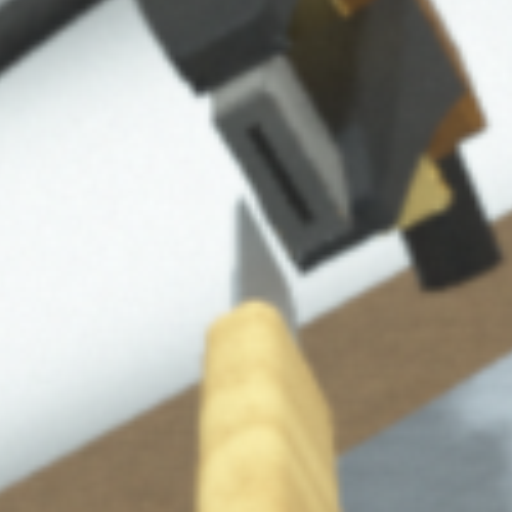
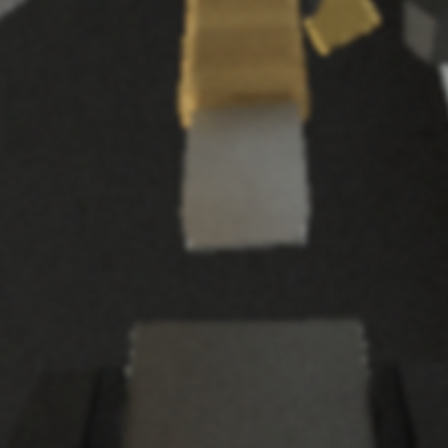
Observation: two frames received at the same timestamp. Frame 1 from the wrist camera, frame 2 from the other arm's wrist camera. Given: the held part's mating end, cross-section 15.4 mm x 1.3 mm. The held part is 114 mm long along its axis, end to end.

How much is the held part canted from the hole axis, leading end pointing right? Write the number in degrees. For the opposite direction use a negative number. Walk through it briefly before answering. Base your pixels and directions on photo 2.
Leading end at (245, 244)
50 mm back along its center line: (244, 85)
If it were straight, that would be at (244, 85)
The difference has a component of 0.0 px right
At about 6.83 px/mm, that's 0.0 / 6.83 = 0.0 mm
Its rear end leans asin(0.0 / 50) = 0° that way
Answer: 0
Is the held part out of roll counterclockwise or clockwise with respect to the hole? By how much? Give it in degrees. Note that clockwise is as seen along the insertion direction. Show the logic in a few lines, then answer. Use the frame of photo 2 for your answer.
Across its leading end, its midline runs from (189, 248) to (302, 241)
Matched to the hole, that would run from (189, 245) to (302, 244)
So it's rolled about 4° clockwise
Answer: 4° clockwise
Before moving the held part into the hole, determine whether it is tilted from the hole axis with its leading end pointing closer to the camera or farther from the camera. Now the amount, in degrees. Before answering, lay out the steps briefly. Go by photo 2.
Leading end at (245, 244)
50 mm back along its center line: (244, 85)
If it were straight, that would be at (244, 85)
The difference has a component of 0.0 px farther from the camera
At about 6.34 px/mm, that's 0.0 / 6.34 = 0.0 mm
Its rear end leans asin(0.0 / 50) = 0° that way
Answer: 0°
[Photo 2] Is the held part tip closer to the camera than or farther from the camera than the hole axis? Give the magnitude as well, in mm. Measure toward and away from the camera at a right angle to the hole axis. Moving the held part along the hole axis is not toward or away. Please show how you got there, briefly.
Photo 2: leading end at (245, 244), hole at (247, 358)
Photo 1: leading end at (264, 237), hole at (281, 175)
Let g be the gap along the axis, d the offset away from photo 2's camera, and s the offset to the right in photo 2
s ≈ -0.1 mm
In photo 2 it looks 13.1 mm out along the axis: 0.53 g - 0.85 d = 13.1
In photo 1 it looks -2.6 mm across the axis (right is positive): 0.9 d + 0.45 s = -2.6
Solving: g = 20.2 mm, d = -2.8 mm
Answer: 2.8 mm closer
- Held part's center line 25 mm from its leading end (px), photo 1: (266, 314)
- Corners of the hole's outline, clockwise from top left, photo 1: (245, 129), (258, 122), (316, 220), (303, 227)
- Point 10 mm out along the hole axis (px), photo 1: (282, 200)
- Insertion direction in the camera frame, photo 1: [-0.02, -0.38, 0.93]
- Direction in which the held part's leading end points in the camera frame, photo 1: [-0.02, -0.38, 0.93]
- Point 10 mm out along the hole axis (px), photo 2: (247, 310)
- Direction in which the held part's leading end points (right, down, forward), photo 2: [0.02, 0.38, -0.92]
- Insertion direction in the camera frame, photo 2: [0.02, 0.38, -0.92]
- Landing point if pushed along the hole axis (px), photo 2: (246, 335)
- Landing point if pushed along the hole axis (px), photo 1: (262, 184)
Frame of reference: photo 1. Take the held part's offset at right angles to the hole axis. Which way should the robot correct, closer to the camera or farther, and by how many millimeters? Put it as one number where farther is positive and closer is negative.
-1.2 mm
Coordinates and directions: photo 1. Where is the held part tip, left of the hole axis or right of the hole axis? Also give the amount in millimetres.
2.6 mm left
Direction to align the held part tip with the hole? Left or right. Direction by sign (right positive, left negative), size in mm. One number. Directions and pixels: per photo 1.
2.6
